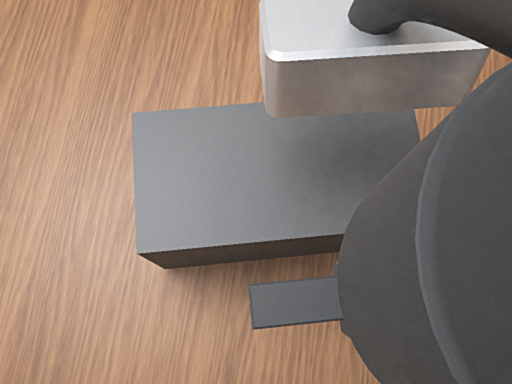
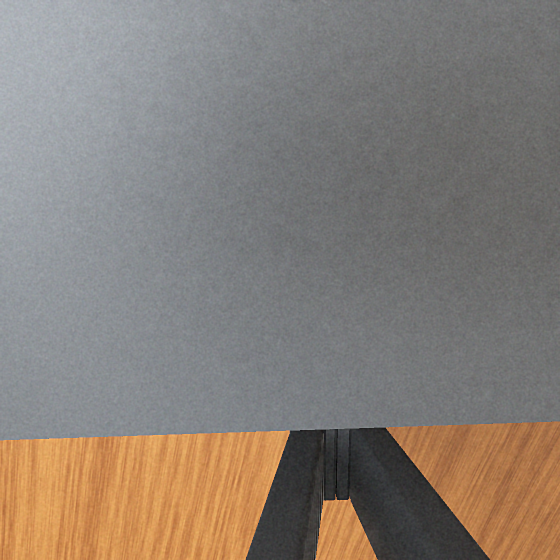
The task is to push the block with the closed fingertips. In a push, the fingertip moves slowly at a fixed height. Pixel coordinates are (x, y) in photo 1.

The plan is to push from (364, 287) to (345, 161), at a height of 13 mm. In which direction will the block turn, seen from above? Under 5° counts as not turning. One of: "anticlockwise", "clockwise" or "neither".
anticlockwise
